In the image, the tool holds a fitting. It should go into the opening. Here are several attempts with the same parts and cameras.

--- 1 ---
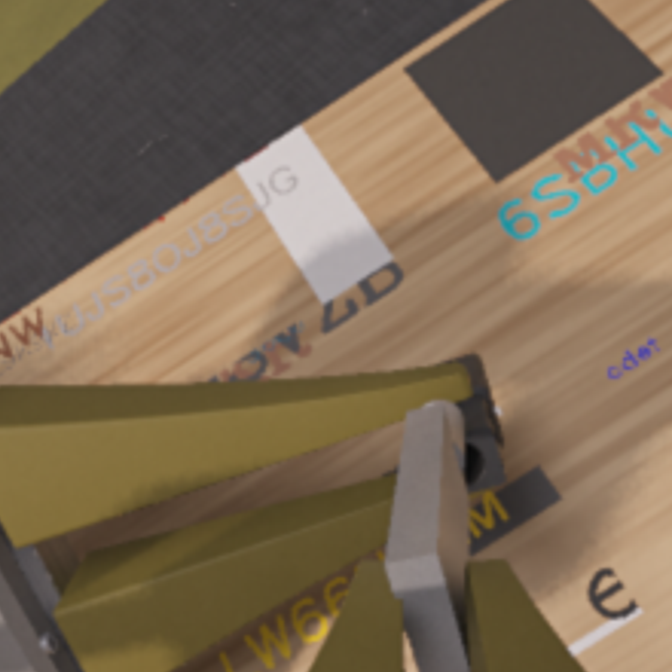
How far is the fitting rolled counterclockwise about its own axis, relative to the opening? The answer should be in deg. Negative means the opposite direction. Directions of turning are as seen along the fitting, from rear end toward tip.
-3
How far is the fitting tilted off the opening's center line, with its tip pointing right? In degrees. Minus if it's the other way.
3
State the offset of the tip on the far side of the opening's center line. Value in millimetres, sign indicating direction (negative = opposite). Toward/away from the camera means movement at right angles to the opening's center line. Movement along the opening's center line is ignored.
-12
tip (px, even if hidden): (440, 422)
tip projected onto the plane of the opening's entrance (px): (440, 418)
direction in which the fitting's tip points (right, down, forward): [0.04, -0.42, 0.90]

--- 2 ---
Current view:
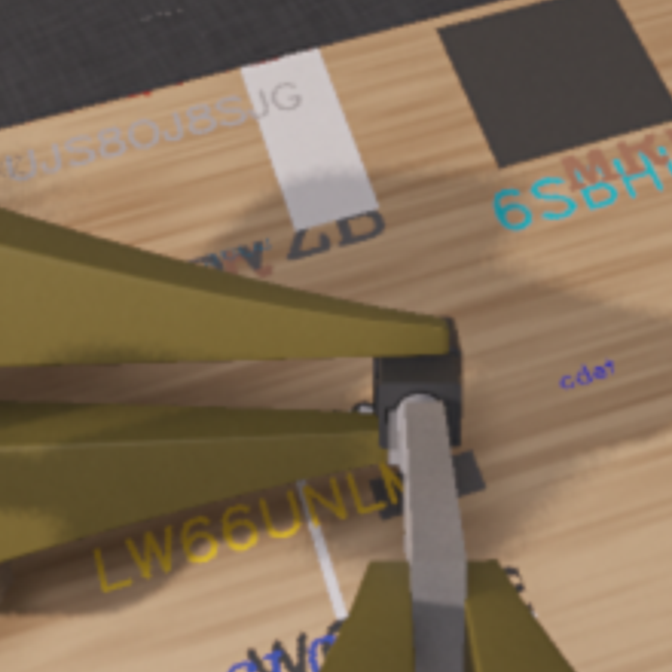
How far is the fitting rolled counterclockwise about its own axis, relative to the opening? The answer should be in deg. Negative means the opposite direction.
0
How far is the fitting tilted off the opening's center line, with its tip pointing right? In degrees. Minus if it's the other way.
0
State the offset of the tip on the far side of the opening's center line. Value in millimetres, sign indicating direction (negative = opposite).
0
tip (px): (420, 415)
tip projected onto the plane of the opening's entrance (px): (420, 415)
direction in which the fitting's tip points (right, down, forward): [-0.02, -0.44, 0.90]
